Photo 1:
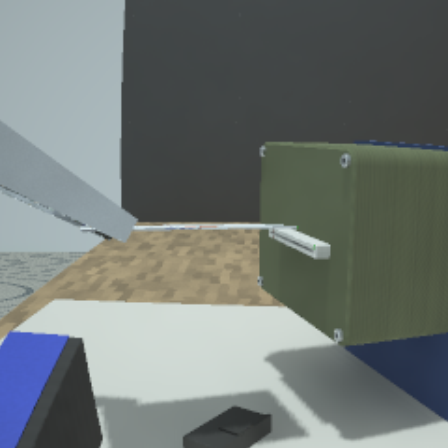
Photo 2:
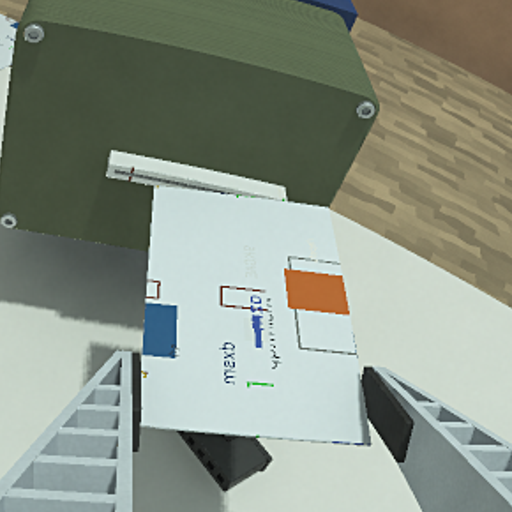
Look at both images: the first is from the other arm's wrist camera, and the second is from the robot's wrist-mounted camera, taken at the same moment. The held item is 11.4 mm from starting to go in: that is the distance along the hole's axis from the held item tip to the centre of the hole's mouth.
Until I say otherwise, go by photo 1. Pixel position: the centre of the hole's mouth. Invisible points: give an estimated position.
[289, 240]
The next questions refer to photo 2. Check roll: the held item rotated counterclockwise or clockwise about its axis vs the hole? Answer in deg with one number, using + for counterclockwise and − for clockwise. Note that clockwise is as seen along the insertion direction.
7
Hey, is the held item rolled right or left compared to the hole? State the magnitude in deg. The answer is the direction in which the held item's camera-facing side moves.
left, 7°
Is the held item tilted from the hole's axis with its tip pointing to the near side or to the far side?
far side
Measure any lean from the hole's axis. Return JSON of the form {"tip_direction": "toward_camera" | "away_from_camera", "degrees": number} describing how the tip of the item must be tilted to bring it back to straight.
{"tip_direction": "toward_camera", "degrees": 2}
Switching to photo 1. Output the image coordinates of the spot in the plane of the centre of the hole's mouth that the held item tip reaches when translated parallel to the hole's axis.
[299, 225]
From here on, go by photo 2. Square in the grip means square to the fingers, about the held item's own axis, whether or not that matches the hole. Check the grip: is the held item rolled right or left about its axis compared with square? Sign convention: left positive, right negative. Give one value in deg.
-1
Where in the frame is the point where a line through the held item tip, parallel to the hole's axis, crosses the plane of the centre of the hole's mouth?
[240, 173]
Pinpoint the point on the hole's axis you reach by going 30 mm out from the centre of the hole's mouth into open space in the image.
[200, 252]
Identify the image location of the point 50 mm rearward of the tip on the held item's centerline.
[251, 317]
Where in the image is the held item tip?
[242, 196]
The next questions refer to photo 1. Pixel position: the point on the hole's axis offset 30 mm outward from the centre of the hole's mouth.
[228, 243]
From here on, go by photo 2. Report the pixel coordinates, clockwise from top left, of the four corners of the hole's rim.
[117, 170], [276, 203], [275, 206], [116, 173]
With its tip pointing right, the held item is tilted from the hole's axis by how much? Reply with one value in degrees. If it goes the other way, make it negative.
1
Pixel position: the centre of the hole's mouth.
[198, 188]
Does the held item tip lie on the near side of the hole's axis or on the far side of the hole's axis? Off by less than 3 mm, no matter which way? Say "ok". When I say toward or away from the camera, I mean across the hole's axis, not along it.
near side
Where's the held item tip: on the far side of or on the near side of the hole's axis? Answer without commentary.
near side
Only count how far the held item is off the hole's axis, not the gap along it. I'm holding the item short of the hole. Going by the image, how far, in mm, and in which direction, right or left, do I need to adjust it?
13.7 mm, left
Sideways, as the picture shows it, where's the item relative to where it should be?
Too far right
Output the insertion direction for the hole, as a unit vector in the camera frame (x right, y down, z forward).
[0.02, -0.80, 0.60]
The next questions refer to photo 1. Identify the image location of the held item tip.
[276, 226]
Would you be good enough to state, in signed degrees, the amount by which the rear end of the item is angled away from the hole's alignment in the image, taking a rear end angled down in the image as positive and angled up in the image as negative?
-2°
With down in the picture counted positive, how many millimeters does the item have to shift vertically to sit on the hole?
7.0 mm
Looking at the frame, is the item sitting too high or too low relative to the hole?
Too high
